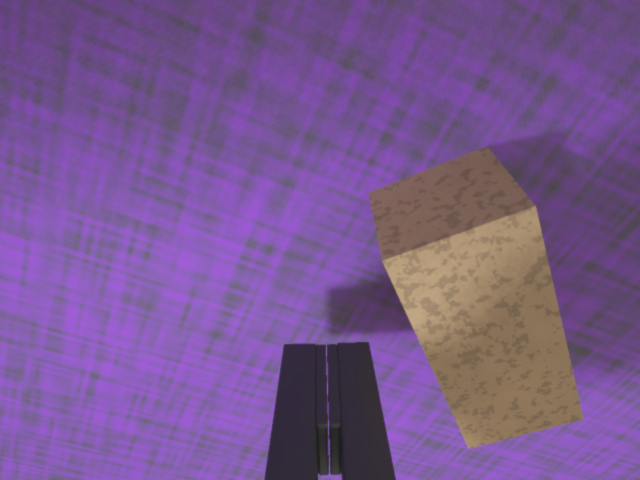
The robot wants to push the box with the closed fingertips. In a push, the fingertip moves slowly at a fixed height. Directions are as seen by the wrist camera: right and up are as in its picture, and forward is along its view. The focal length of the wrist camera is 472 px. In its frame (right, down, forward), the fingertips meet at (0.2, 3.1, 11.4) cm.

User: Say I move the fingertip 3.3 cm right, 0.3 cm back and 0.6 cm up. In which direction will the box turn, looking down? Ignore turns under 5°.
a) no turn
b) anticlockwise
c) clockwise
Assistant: b

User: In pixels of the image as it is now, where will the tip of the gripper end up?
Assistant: (469, 348)

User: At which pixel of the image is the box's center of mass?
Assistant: (477, 307)

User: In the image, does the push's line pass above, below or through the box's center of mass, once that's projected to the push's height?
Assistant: Below it
